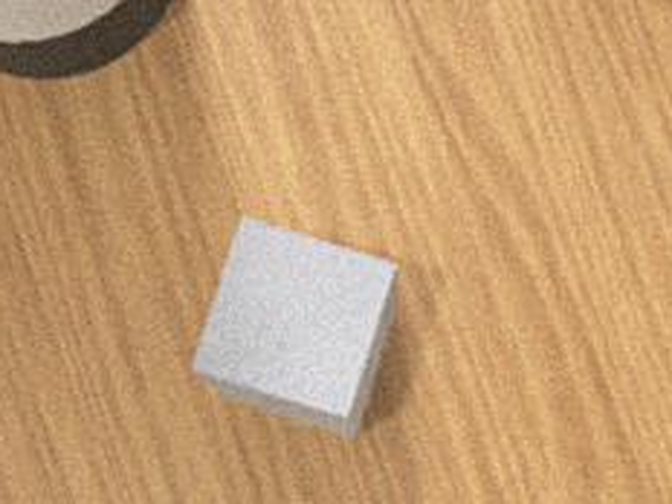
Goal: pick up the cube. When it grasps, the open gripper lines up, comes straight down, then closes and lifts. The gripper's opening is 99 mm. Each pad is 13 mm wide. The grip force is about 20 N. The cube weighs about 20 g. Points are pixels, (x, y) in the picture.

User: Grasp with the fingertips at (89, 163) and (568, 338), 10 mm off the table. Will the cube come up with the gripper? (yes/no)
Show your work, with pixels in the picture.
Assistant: Way in: clear.
The fingers overlap it by 18 mm from their tips.
Width at the pads: 27 mm
Once gripped, the pads press on it head-on.
Weight: about 20 g
Center of mass: (302, 335), 14 mm horizontally from the middle of where it's gripped
The pads can hold that.
Answer: yes
